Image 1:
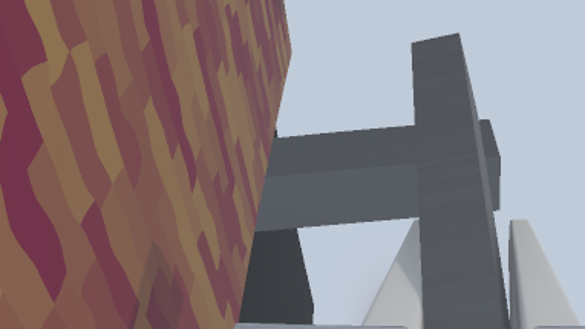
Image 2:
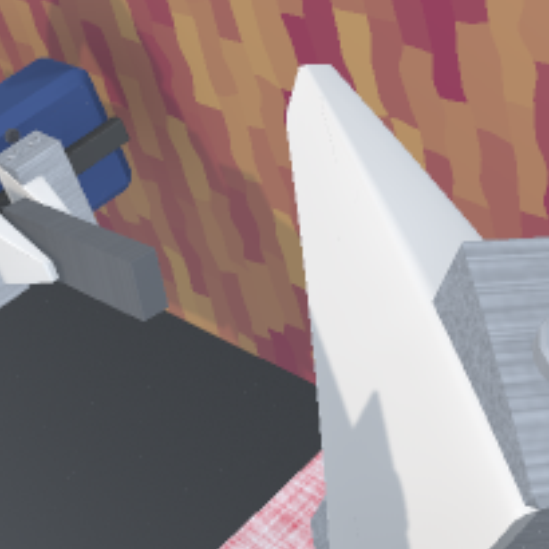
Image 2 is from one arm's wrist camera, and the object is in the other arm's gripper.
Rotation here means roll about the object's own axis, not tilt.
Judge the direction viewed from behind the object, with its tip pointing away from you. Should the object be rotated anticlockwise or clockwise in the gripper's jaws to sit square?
Clockwise
